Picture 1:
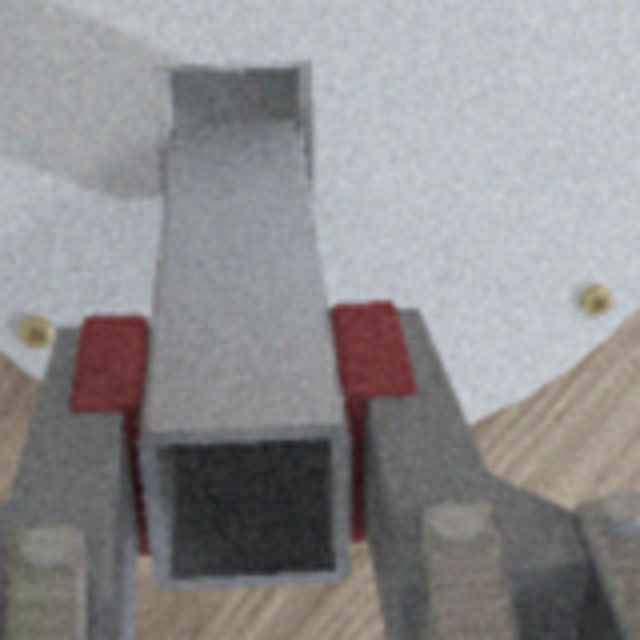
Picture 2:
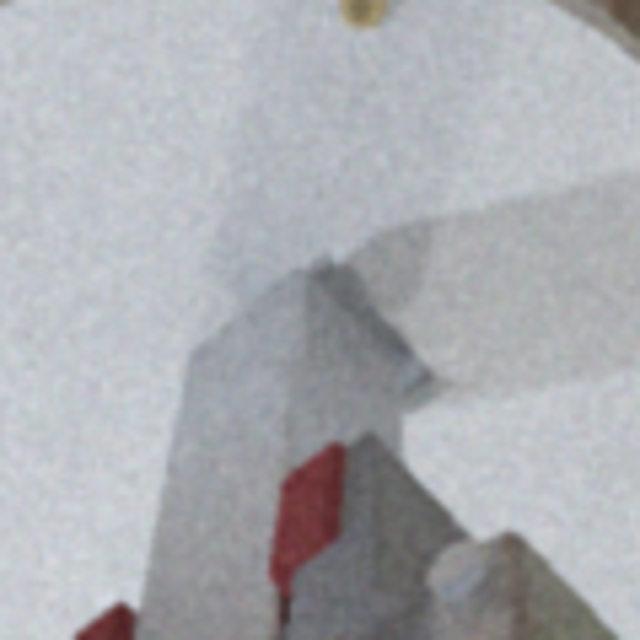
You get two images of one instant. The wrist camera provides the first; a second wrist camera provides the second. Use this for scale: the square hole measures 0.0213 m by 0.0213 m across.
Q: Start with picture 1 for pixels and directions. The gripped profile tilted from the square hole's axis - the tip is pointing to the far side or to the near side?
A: Far side
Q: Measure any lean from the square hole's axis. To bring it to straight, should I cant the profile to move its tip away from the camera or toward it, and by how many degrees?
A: Tip toward the camera, 2°
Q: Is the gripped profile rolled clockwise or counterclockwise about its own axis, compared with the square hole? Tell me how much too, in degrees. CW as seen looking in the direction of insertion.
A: 0 degrees
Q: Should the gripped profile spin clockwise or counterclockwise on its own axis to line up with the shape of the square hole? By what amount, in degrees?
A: 0 degrees
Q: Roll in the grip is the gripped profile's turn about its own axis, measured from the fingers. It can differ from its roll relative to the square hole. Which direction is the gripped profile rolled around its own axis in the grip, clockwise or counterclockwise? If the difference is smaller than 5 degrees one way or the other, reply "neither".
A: neither
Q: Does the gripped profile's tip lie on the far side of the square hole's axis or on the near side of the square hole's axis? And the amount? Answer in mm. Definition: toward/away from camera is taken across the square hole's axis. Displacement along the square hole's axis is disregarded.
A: 5.0 mm to the far side
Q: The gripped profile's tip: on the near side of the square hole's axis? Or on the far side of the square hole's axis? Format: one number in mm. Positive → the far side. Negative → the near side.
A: 5.0
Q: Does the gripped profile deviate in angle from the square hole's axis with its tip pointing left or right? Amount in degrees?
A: 1 degree right
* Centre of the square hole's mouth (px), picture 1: (235, 136)
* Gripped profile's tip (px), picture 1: (238, 183)
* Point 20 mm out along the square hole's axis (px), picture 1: (238, 190)
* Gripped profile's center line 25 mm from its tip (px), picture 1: (239, 254)
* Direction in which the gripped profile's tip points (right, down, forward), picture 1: [-0.11, -0.37, 0.92]
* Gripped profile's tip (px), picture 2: (293, 366)
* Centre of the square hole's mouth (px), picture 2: (322, 371)
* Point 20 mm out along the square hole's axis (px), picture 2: (314, 438)
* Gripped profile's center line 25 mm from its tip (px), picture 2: (287, 460)
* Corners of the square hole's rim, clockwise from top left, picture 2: (209, 360), (331, 264), (436, 381), (315, 472)
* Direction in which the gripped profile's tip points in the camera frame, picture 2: [-0.07, -0.34, 0.94]
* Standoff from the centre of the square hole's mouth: 6.9 mm
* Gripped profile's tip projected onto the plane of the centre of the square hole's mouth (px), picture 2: (297, 344)
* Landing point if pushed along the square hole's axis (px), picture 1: (237, 165)
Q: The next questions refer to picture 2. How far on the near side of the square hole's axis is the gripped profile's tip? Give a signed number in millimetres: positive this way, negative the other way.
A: 3.2
